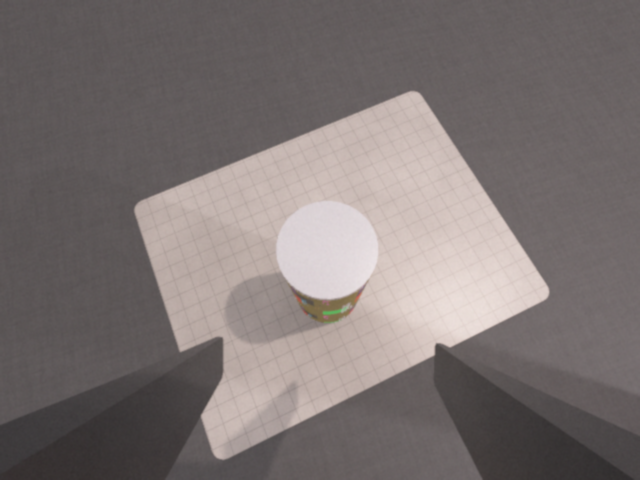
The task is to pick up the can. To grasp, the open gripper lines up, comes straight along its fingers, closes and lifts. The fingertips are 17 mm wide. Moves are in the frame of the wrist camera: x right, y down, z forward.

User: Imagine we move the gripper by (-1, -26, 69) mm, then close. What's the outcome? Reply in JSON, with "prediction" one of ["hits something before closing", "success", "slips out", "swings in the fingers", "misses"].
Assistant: {"prediction": "success"}

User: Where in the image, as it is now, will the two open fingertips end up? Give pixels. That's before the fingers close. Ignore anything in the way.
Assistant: (252, 275) and (396, 278)

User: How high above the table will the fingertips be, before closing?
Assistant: 104 mm

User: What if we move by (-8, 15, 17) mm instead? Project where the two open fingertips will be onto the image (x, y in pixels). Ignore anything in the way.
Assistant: (216, 377) and (405, 383)

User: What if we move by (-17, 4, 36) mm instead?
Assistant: (208, 342) and (378, 347)

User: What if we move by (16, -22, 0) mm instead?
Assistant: (262, 303) and (473, 308)

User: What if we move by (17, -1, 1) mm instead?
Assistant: (266, 352) and (476, 358)

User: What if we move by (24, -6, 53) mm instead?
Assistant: (293, 314) and (448, 318)

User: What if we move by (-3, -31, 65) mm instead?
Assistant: (247, 267) and (394, 271)
